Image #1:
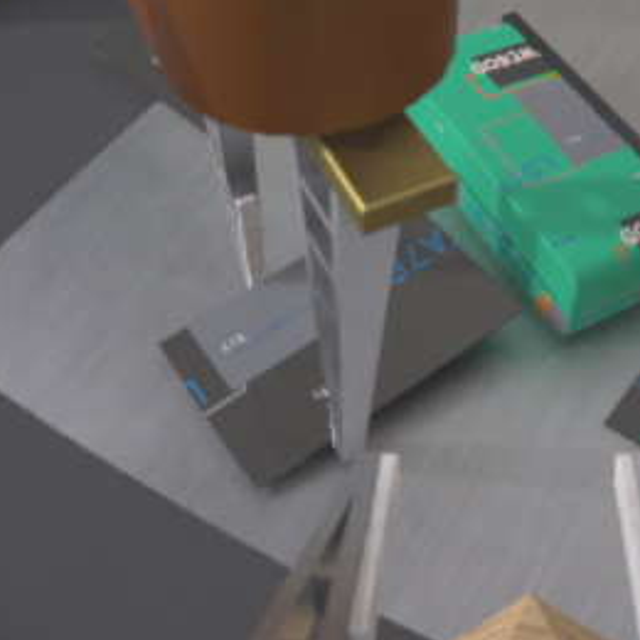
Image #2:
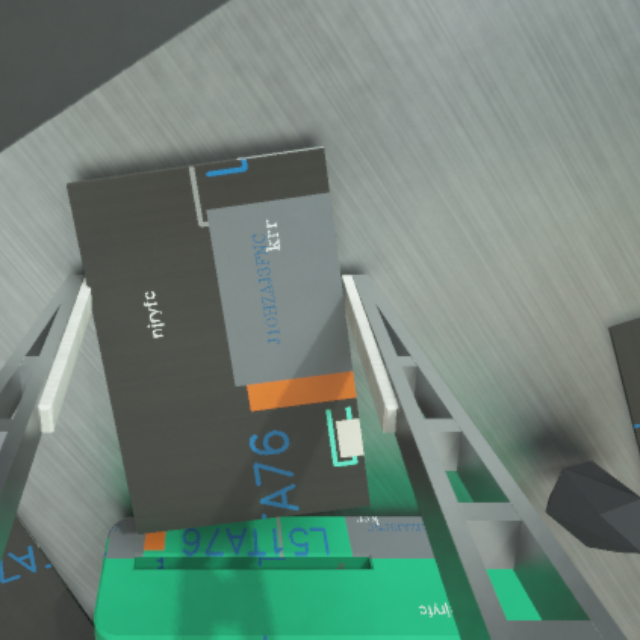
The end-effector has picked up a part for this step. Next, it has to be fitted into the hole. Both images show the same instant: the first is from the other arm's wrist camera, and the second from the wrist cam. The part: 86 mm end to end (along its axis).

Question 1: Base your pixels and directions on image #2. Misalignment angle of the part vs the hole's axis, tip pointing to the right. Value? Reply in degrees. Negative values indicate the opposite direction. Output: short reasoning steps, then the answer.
Tip at x=253, y=519
50 mm back along its center line: x=220, y=322
If it were straight, that would be at x=257, y=335
The difference has a component of 37.6 px to the left
At about 4.71 px/mm, that's 37.6 / 4.71 = 8.0 mm
Its rear end leans asin(8.0 / 50) = 9° that way, so its tip points to the right
So: 9

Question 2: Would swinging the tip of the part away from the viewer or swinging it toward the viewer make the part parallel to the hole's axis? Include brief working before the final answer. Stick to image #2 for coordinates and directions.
If it were straight, the part would be seen about 39° from end-on
It's seen about 45° from end-on
Its rear end leans 45 - 39 = 6° away from the viewer, so its tip points toward the viewer
So: away

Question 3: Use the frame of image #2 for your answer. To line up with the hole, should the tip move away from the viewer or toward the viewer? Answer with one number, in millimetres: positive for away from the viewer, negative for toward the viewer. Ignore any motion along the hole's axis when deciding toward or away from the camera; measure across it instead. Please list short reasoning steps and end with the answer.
Image #2: tip at x=253, y=519, hole at x=252, y=561
Image #1: tip at x=462, y=249, hole at x=501, y=233
Let g be the gap along the axis, d the offset away from image #2's camera, and s the offset to the right in image #2
s ≈ 0.0 mm
In image #2 it looks 7.7 mm out along the axis: 0.59 g + 0.81 d = 7.7
In image #1 it looks 12.1 mm out along the axis: 0.92 g + 0.33 d + 0.21 s = 12.1
Solving: g = 13.2 mm, d = -0.1 mm
So: 0.1
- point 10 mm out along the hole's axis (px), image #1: x=471, y=245
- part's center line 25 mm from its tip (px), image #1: x=390, y=295
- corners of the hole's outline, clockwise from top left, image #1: x=455, y=170, x=555, y=297, x=553, y=303, x=454, y=176
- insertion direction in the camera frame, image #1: [0.85, -0.30, 0.43]
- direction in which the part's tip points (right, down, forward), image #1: [0.77, -0.47, 0.44]
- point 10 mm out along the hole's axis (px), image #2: x=253, y=529
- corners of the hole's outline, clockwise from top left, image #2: x=135, y=555, x=369, y=555, x=371, y=567, x=133, y=567
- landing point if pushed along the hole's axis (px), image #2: x=252, y=562
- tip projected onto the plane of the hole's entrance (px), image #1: x=501, y=233
